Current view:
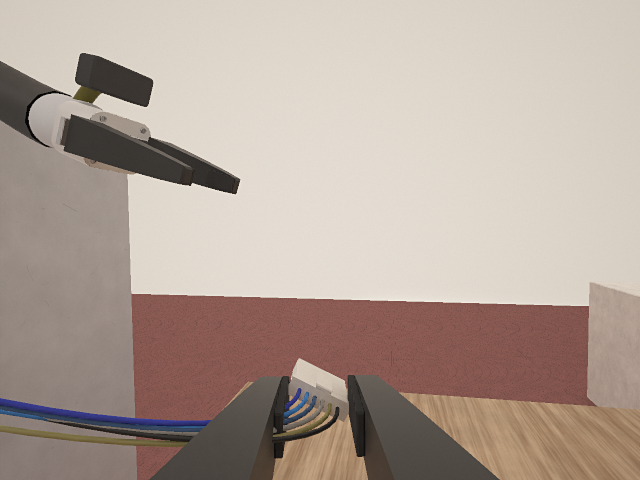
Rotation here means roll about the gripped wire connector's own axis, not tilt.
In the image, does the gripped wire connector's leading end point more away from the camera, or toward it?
Away

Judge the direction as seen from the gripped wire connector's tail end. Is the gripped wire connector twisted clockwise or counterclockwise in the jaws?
Clockwise

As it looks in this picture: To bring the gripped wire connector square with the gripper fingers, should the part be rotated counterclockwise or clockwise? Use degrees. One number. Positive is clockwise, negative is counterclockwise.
-27.0
